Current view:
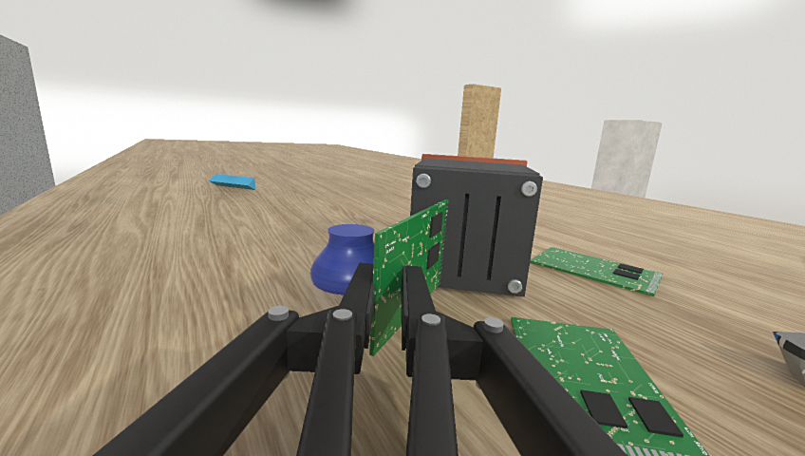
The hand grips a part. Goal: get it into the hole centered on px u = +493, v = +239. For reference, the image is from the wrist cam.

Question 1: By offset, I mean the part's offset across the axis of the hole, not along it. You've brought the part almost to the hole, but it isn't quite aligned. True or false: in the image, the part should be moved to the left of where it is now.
False
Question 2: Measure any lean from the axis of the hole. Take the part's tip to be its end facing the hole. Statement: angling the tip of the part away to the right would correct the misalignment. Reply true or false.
false
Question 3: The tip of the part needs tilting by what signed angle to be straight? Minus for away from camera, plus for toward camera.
+2.1°
